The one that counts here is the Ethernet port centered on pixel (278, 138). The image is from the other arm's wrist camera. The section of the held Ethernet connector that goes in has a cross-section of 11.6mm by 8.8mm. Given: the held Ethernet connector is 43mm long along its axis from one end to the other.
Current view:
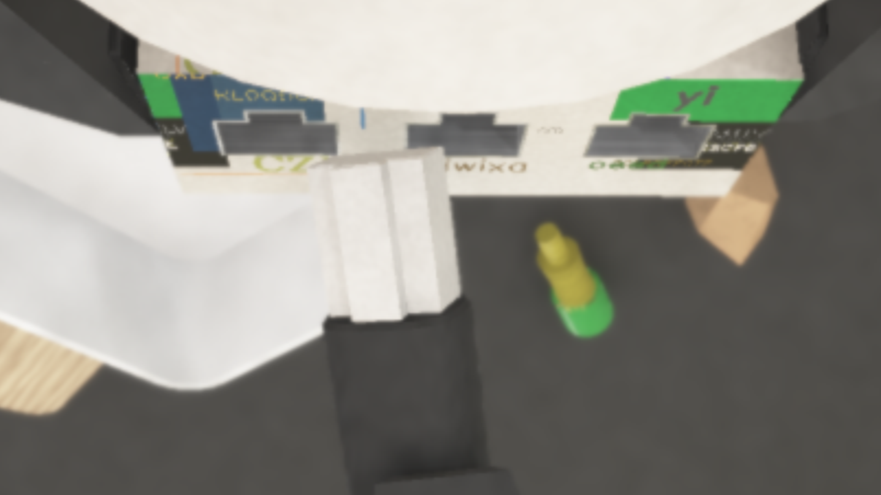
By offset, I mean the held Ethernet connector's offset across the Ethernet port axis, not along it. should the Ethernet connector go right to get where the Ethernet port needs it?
no
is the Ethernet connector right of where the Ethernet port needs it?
yes
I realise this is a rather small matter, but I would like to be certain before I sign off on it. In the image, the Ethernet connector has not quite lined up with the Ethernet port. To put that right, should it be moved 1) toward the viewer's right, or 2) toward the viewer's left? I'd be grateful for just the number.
2
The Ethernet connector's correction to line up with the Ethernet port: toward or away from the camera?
Away
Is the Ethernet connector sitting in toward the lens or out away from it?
in
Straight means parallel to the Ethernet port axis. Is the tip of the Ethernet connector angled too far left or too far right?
Too far left
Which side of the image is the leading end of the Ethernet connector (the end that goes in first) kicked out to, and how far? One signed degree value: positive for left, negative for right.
9.1°
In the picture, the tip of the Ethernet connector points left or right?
left
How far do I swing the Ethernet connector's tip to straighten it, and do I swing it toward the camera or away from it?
32.6°, away from the camera
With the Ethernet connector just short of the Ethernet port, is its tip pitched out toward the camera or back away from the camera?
Out toward the camera
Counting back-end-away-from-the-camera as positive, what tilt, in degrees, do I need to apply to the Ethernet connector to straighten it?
-32.6 degrees
